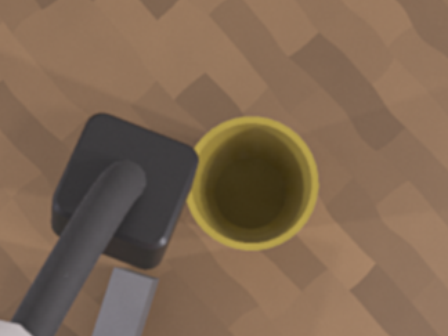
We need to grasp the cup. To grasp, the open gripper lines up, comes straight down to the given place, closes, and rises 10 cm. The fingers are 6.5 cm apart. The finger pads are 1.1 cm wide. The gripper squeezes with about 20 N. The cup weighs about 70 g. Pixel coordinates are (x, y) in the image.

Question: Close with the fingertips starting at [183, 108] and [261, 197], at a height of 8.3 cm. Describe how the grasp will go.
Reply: It's held firmly, and lifts cleanly.
